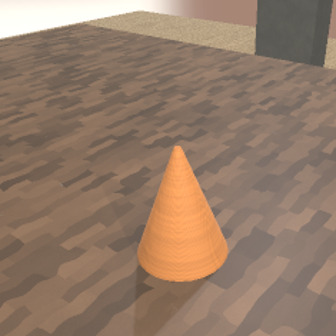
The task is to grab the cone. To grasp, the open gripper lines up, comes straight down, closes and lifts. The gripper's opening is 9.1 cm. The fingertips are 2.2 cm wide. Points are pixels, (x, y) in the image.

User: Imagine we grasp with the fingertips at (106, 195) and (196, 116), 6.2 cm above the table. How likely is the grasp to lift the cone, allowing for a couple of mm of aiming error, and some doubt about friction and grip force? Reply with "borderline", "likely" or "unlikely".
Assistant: borderline
